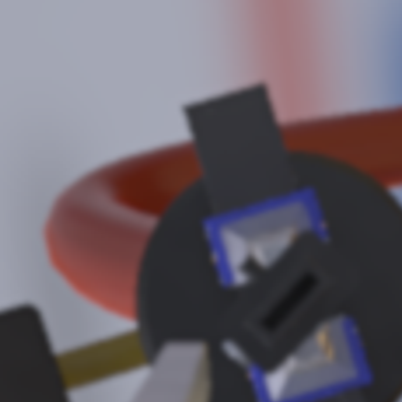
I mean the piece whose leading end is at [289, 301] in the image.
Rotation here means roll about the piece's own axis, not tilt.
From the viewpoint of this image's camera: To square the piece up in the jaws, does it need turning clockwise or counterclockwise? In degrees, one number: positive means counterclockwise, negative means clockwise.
-30

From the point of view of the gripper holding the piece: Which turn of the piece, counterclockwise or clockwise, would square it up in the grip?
counterclockwise

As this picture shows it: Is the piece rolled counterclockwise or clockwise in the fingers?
counterclockwise

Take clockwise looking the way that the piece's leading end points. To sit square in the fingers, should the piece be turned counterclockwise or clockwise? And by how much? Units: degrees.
counterclockwise, 30°
